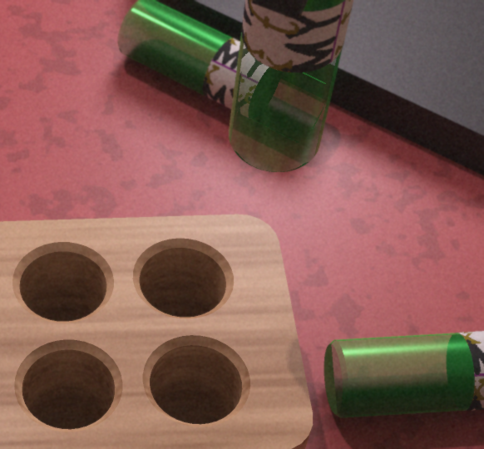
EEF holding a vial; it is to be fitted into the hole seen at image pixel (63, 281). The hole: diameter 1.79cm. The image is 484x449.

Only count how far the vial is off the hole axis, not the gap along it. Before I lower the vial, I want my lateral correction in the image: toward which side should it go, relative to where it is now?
The left.
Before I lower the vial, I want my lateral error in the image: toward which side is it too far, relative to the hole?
The right.
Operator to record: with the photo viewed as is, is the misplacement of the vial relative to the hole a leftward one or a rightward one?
Rightward
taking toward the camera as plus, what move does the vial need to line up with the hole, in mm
+6 mm
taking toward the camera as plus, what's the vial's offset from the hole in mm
-6 mm
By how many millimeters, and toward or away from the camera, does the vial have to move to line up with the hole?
6 mm toward the camera.
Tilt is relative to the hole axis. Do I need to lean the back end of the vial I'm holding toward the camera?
No.
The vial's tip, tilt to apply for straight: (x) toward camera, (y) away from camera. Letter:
x
